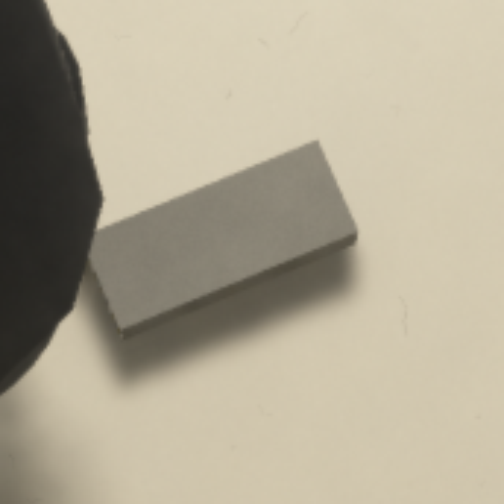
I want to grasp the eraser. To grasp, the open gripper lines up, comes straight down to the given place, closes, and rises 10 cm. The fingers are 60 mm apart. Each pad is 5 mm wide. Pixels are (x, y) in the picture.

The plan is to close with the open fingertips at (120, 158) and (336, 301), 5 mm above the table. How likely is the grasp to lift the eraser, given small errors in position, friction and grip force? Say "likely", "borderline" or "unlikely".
likely
